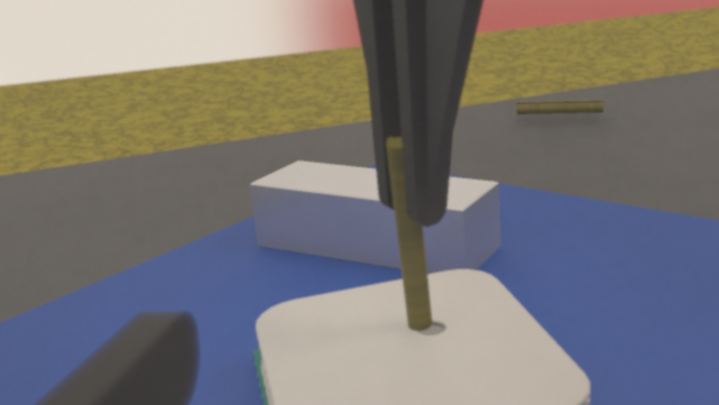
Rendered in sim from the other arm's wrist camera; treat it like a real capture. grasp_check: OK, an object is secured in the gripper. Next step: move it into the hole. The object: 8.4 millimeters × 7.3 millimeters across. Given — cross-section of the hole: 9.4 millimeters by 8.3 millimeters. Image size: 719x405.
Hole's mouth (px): (431, 327)
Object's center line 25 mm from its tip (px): (412, 250)
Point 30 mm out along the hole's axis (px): (425, 231)
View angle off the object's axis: 54.3°
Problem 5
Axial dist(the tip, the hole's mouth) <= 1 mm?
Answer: Yes
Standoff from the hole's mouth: 0.0006 m
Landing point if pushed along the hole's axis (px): (420, 325)
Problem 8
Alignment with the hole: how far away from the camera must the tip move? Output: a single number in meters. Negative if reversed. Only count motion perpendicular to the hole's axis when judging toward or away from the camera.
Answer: -0.0019
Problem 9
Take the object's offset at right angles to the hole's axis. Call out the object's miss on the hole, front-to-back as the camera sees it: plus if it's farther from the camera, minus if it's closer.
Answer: +1.9 mm
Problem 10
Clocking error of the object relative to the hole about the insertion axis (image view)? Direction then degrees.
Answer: CCW 23.0 deg
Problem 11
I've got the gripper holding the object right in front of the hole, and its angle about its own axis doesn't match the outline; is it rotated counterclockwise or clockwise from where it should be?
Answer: It's rotated 23.0° counterclockwise from where it should be.
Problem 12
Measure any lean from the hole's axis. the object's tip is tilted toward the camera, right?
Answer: no
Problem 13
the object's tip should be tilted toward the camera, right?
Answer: yes
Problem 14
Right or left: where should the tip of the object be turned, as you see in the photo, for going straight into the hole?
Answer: left
